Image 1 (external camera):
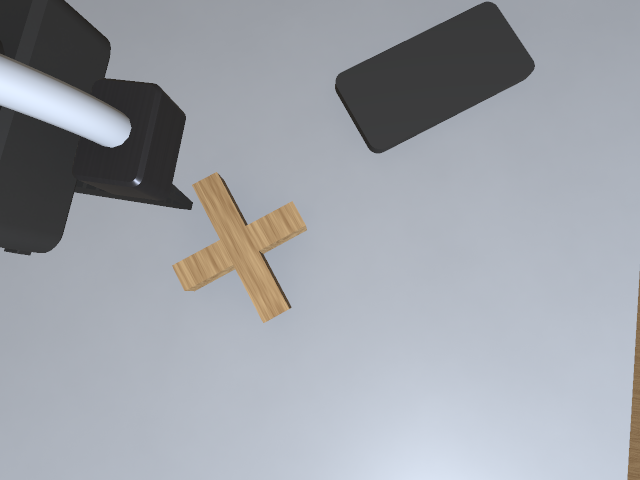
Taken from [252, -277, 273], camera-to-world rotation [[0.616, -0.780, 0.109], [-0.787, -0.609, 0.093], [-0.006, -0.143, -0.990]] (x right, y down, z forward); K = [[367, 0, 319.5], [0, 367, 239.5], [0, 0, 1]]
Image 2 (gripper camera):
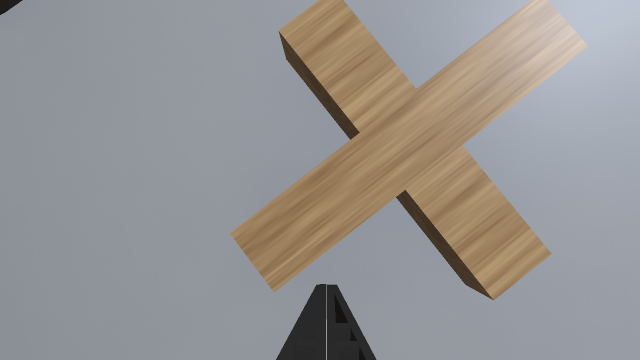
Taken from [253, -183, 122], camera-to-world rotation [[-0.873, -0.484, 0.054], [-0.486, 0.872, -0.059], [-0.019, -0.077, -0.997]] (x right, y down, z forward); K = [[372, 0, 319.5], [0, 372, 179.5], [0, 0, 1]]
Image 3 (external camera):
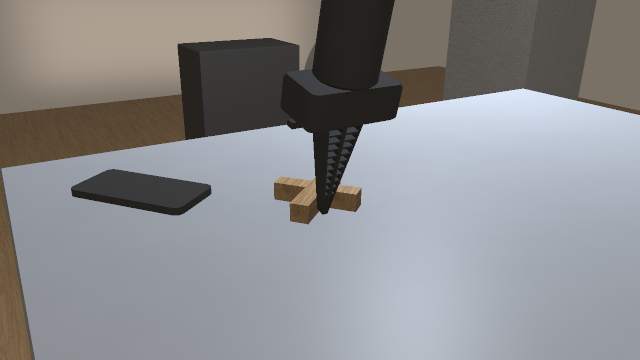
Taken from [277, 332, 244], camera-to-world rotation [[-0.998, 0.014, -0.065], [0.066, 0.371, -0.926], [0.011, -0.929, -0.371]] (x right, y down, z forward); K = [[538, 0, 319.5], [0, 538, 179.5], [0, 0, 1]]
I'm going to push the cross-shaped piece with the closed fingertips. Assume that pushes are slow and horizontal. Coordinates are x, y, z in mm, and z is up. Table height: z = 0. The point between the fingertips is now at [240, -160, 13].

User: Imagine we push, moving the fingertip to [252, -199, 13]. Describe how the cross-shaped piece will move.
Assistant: It slides, and turns clockwise by about 20° (seen from above).

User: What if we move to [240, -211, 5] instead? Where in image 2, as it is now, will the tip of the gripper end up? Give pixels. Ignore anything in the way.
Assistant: [404, 152]
